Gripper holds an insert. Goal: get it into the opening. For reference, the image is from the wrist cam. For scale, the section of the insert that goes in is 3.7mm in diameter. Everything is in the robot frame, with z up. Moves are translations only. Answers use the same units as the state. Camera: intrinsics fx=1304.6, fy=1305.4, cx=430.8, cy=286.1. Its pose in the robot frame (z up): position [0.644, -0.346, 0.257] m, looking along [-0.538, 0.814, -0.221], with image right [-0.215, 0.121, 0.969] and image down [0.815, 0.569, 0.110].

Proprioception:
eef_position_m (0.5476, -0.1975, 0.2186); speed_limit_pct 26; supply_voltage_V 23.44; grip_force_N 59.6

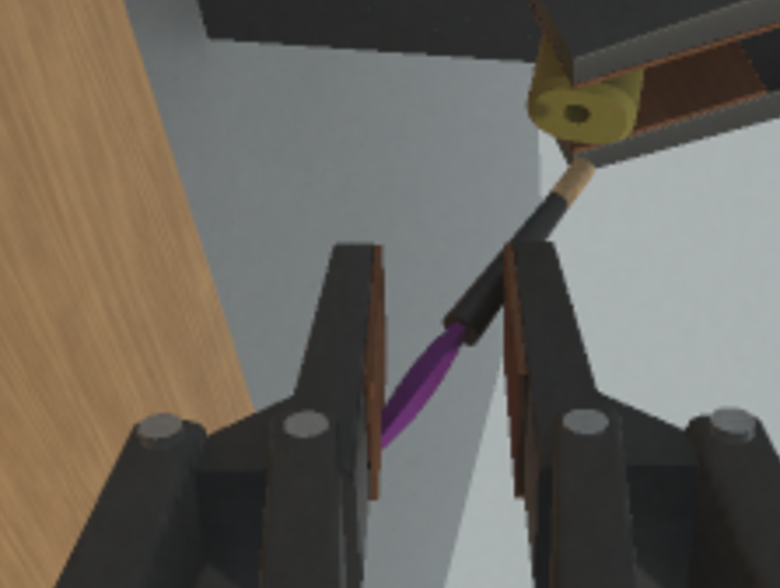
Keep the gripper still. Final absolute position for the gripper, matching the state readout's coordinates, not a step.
(0.5476, -0.1975, 0.2186)
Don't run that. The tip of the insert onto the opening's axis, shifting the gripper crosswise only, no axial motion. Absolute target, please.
(0.5476, -0.2009, 0.2163)
